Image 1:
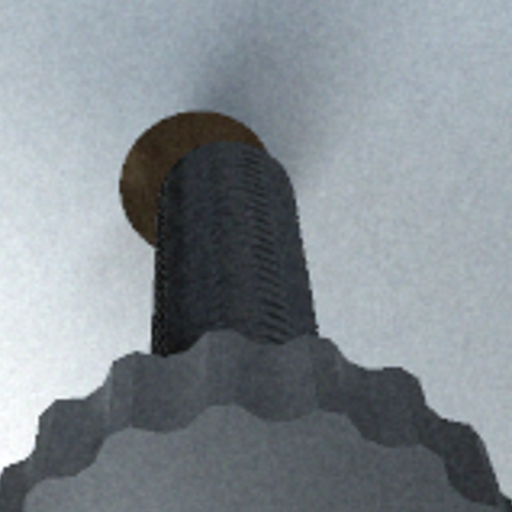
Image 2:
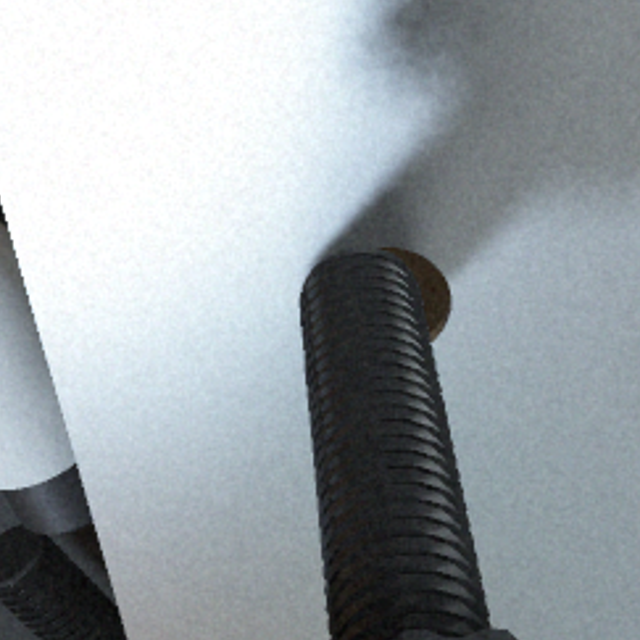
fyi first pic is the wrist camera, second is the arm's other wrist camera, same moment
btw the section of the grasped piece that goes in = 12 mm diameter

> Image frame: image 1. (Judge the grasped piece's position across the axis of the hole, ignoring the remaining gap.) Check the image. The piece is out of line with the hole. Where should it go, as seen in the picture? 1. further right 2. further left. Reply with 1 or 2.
2

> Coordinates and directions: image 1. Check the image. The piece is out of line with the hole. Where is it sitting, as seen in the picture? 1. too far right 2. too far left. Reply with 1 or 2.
1

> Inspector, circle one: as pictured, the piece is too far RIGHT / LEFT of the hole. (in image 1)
Right

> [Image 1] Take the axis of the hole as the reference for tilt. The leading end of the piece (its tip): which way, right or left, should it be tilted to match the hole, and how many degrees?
Left, 3.8°

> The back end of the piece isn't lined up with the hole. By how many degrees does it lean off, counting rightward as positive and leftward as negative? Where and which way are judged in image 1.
-3.8°

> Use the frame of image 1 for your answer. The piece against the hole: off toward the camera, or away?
away

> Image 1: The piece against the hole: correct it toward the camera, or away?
toward the camera
